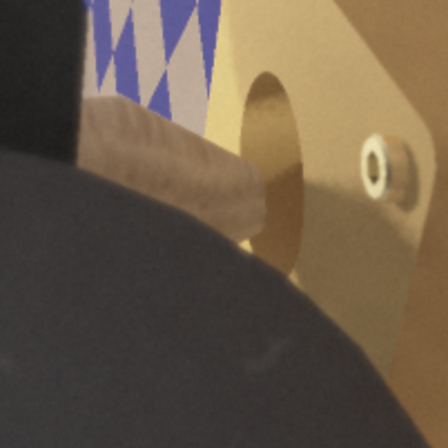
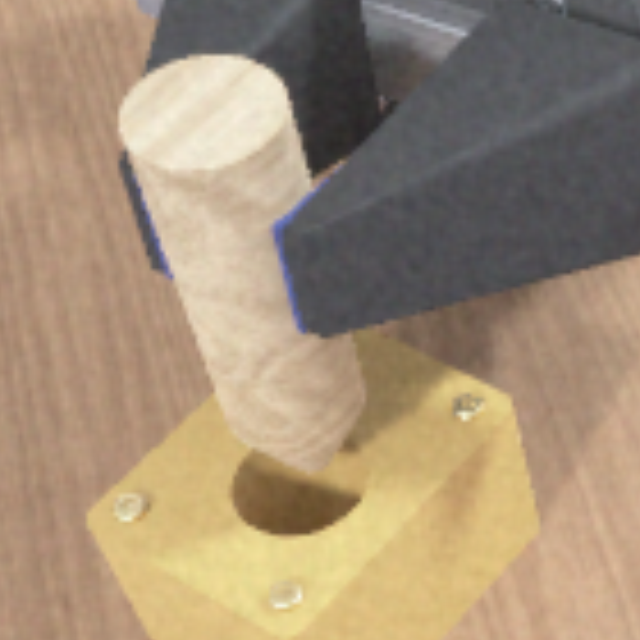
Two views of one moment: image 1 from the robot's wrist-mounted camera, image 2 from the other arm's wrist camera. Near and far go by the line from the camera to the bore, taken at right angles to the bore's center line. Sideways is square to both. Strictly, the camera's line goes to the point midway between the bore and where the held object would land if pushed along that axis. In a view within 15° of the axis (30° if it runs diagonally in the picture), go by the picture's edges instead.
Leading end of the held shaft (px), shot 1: (256, 197)
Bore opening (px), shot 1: (268, 176)
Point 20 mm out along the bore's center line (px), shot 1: (58, 170)
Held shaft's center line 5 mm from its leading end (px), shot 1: (201, 197)
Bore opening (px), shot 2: (300, 482)
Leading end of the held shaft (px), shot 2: (312, 455)
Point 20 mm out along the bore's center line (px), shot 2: (262, 385)
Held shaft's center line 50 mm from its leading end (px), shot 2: (227, 186)
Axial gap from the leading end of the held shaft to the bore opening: 2.1 mm
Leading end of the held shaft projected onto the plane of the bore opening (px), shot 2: (315, 465)
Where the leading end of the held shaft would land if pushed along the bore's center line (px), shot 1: (279, 198)

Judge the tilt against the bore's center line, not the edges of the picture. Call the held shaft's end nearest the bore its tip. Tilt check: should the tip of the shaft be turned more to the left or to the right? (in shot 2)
right

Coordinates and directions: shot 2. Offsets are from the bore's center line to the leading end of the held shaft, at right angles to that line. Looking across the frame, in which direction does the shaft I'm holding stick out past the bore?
To the right.

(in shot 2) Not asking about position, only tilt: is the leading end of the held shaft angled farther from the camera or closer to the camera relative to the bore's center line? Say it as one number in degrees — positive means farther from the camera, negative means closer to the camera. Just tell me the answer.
2.2

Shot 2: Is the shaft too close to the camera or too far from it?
Too far

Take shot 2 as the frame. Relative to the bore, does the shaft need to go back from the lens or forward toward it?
Forward toward the lens, 2.2 mm.
